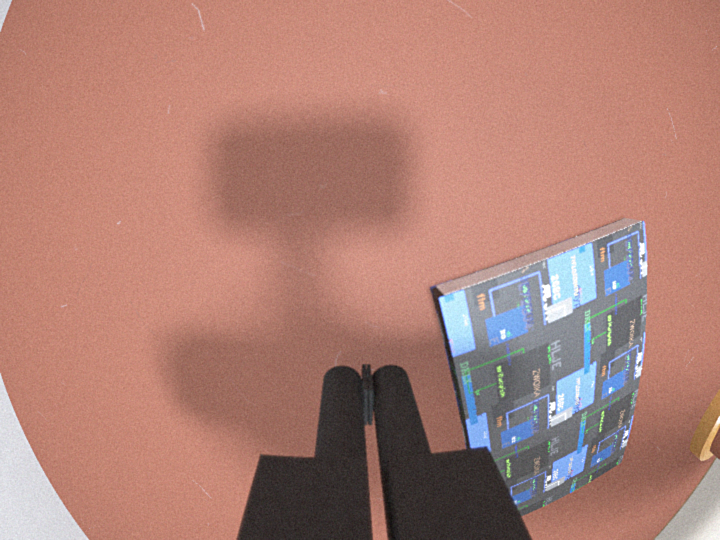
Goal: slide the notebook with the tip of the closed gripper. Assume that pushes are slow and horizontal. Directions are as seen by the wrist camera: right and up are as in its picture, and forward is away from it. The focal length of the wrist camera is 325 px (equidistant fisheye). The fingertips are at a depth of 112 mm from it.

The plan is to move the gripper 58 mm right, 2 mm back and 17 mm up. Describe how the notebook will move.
It slides, and turns clockwise by about 20° (seen from above).

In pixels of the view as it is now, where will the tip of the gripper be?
[520, 330]

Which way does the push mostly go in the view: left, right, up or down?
right

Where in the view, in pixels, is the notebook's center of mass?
[561, 405]

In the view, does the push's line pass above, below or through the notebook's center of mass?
Above it
